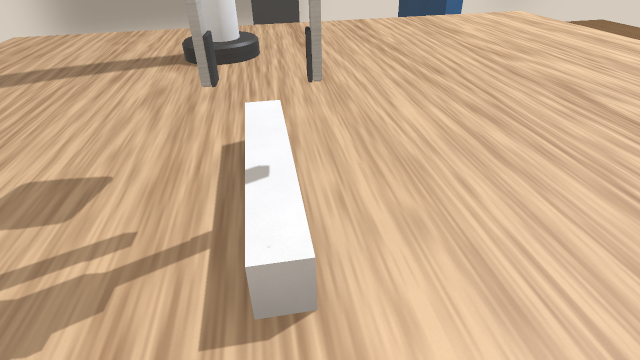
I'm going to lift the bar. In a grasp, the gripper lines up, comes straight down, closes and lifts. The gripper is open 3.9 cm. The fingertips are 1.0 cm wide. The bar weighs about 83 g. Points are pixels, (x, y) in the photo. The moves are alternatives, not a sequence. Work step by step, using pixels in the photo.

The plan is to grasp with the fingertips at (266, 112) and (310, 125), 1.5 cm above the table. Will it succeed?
Way in: clear.
The fingers overlap it by 1.1 cm from their tips.
They meet a corner or a slope.
That's too steep for friction to hold.
Answer: No

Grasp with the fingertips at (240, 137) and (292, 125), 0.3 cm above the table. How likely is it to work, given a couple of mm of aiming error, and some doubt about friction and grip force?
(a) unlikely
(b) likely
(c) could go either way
Way in: clear.
The fingers overlap it by 2.3 cm from their tips.
They meet a corner or a slope.
That's too steep for friction to hold.
Answer: a

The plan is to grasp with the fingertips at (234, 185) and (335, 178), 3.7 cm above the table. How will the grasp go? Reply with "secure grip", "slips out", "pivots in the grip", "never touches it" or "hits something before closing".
Way in: clear.
Between the pads: nothing. They close 1.0 cm short of it.
Answer: never touches it
